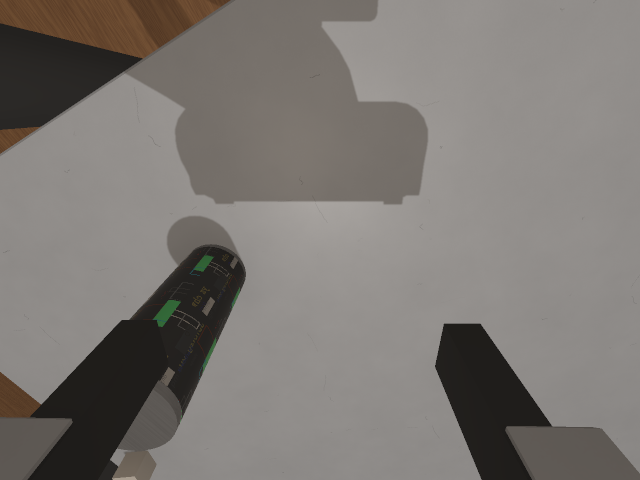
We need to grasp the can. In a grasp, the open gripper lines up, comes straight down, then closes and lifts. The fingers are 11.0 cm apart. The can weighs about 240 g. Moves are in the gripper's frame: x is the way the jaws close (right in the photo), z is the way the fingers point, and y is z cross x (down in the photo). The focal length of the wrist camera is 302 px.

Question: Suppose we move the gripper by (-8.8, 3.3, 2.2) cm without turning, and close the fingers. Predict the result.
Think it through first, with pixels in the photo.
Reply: Open fingertips: (33, 356) and (242, 359)
Their height above the table: 11.2 cm
Way in: clear.
The fingers overlap it by 2.2 cm from their tips.
Width at the pads: 5.2 cm
Once gripped, the pads press on it about 5° from head-on.
Weight: about 240 g
Center of mass: (182, 322), 1.4 cm horizontally from the middle of where it's gripped
The pads can hold that.
Answer: It's held firmly, and lifts cleanly.

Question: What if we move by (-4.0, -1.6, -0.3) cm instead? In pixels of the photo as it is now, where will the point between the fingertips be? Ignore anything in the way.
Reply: (191, 313)

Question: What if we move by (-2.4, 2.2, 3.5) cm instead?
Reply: (261, 325)

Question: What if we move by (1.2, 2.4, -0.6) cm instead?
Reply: (330, 397)

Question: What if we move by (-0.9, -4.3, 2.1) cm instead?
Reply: (280, 221)

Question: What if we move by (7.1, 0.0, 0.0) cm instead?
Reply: (477, 343)

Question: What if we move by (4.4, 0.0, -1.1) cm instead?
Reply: (417, 365)

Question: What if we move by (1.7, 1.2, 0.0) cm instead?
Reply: (342, 364)

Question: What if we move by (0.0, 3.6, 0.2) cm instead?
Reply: (302, 398)
